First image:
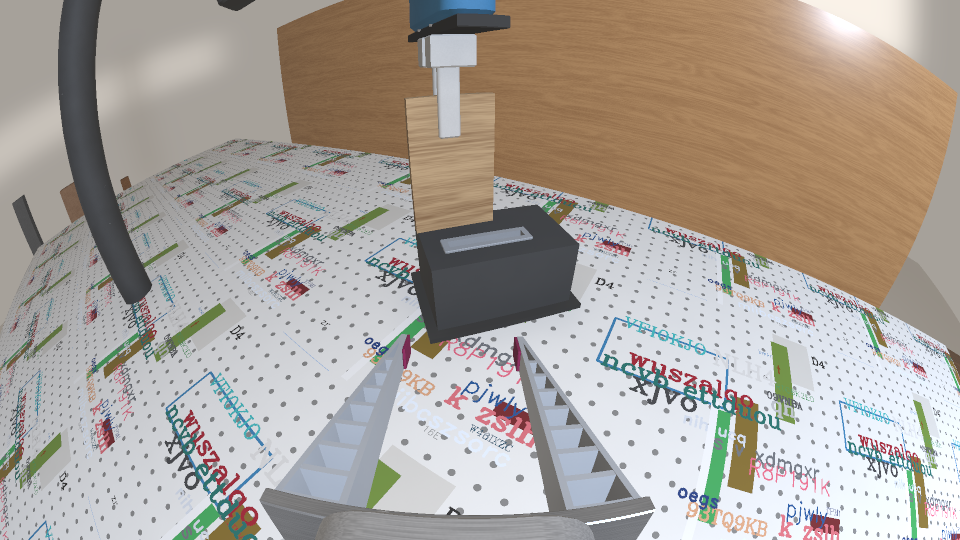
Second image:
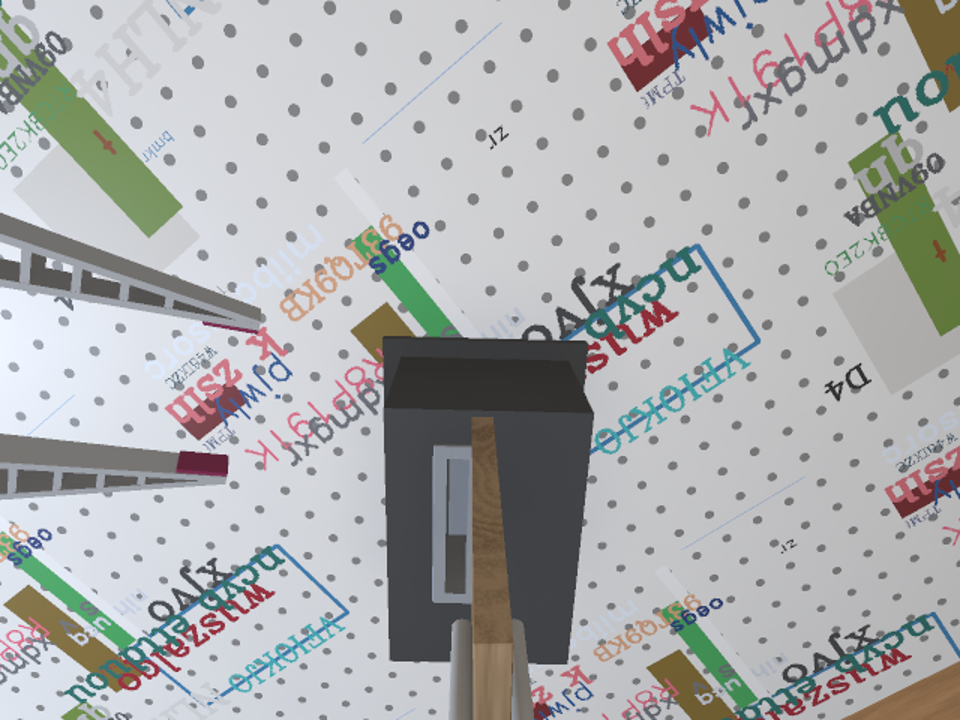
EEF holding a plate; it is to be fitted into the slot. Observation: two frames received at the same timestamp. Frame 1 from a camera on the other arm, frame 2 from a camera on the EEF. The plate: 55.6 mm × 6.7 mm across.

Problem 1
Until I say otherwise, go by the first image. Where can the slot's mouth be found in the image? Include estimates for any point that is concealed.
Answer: (486, 238)
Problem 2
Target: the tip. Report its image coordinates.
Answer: (454, 224)
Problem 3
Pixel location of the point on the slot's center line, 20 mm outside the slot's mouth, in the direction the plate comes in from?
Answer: (487, 213)
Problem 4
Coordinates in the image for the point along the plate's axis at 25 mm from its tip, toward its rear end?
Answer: (453, 192)
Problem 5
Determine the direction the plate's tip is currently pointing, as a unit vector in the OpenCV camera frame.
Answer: [0.00, 0.81, 0.58]
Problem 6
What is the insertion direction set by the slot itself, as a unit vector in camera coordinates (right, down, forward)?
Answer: [0.00, 0.81, 0.58]
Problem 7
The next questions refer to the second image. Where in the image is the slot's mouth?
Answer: (456, 529)
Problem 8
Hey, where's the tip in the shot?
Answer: (481, 493)
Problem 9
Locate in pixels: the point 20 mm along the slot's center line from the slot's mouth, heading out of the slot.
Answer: (455, 566)
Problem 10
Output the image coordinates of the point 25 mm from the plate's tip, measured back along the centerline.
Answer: (483, 540)
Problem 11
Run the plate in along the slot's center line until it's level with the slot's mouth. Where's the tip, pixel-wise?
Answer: (481, 477)
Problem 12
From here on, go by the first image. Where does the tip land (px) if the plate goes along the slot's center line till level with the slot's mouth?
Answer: (455, 237)
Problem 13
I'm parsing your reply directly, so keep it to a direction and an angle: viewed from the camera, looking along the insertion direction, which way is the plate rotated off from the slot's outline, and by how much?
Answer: counterclockwise 2°
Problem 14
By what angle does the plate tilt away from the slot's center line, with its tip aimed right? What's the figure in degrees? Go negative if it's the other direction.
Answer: 0
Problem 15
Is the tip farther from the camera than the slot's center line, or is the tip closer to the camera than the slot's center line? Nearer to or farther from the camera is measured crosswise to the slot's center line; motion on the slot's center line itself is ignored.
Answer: farther
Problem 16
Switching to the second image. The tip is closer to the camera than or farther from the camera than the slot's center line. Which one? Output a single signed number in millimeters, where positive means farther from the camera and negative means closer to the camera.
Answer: -21
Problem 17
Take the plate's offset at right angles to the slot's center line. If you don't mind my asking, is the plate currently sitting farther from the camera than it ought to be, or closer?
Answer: closer
